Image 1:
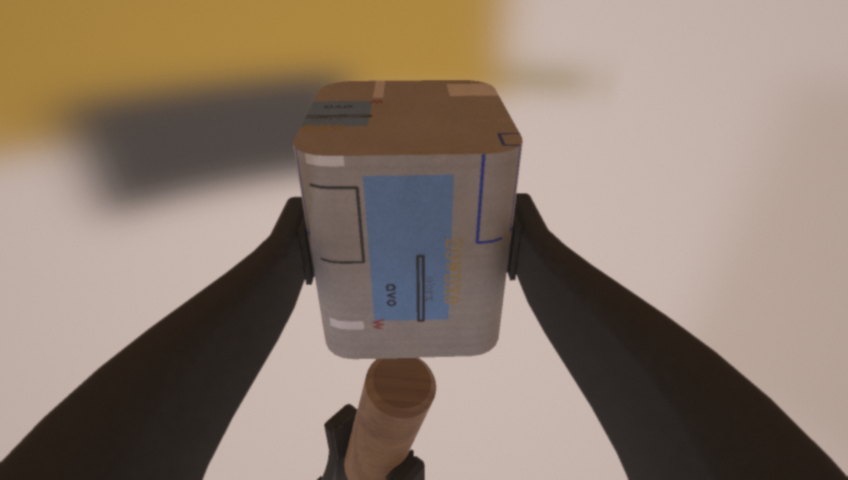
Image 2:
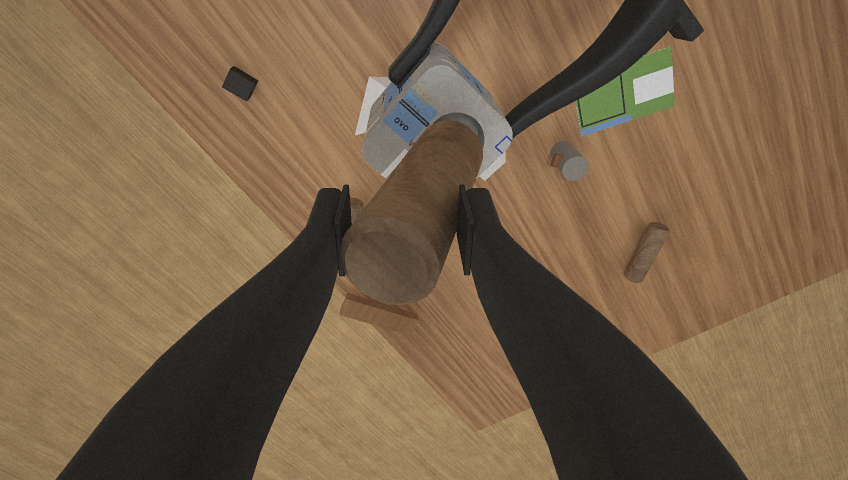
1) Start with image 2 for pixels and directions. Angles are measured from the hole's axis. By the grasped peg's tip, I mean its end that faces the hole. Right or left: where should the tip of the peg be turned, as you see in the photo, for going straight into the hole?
left
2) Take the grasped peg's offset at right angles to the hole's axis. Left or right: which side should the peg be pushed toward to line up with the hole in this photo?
right
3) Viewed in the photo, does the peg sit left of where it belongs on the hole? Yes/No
Yes
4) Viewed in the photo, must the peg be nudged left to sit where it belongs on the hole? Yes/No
No
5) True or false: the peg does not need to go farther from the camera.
False
